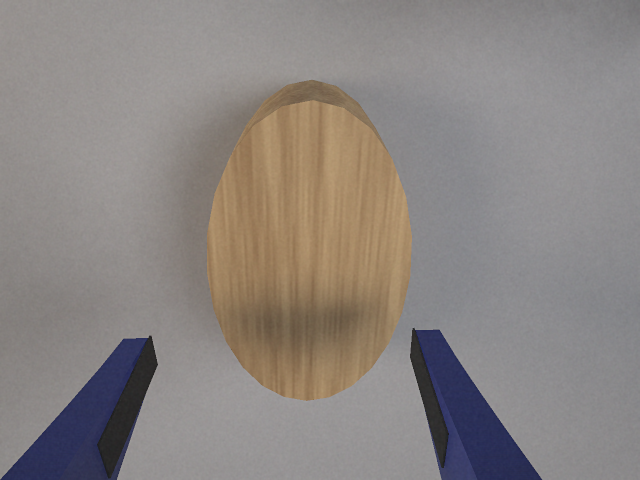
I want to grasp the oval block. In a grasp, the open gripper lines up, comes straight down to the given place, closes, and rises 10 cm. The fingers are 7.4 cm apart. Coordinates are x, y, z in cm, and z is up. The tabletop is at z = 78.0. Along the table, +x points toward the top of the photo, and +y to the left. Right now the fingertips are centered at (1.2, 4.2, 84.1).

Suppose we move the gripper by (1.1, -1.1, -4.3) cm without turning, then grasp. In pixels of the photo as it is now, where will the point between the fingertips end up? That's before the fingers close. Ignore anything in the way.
(319, 244)

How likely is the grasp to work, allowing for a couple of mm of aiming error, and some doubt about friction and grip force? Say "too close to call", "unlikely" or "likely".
too close to call
